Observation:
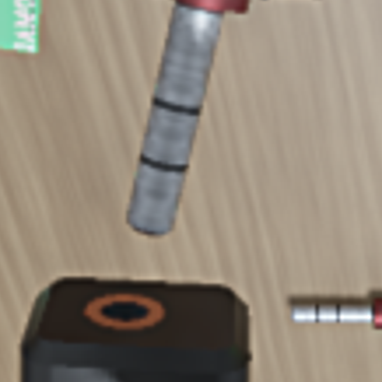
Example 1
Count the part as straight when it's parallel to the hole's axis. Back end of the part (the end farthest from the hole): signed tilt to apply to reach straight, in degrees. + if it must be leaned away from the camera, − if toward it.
-4°

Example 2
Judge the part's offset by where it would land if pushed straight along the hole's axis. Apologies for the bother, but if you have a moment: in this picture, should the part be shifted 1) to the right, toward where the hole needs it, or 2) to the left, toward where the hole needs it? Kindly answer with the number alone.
2

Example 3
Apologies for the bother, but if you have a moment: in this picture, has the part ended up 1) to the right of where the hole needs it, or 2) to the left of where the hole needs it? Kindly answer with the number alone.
1

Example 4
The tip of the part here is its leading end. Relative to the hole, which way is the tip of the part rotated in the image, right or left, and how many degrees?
Left, 11 degrees

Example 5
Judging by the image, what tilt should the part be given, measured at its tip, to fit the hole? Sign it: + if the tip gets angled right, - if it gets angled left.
11°

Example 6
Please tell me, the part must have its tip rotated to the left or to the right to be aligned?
To the right.
